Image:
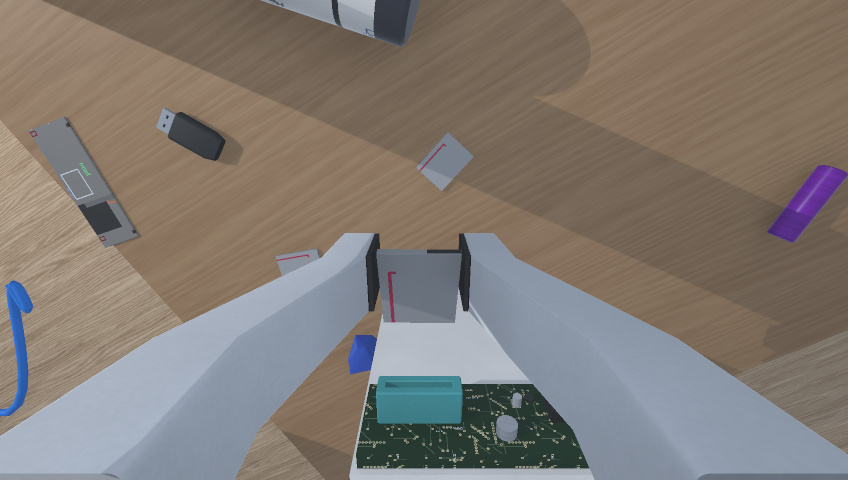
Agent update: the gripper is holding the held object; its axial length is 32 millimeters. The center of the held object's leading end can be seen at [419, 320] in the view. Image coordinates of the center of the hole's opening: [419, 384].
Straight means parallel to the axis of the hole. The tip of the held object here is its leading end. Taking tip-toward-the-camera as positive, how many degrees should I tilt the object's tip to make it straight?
21 degrees

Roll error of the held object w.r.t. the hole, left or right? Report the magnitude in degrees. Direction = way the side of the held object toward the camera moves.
0 deg

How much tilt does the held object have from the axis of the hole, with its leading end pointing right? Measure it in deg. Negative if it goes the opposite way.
0

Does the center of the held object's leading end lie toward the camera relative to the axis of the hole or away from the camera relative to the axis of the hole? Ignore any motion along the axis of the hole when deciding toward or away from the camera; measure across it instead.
Toward

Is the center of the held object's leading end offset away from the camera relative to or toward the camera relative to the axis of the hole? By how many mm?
Toward, 2 mm
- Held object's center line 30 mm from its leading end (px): [419, 256]
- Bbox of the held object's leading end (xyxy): [383, 317, 454, 323]
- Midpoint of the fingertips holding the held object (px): [419, 257]
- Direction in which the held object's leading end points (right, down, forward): [-0.01, 0.75, 0.66]
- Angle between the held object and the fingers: 69 deg
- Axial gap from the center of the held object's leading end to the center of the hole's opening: 29 mm
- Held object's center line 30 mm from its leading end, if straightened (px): [418, 237]
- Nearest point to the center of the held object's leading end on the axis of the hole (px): [419, 316]
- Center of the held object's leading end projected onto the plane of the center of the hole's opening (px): [419, 388]
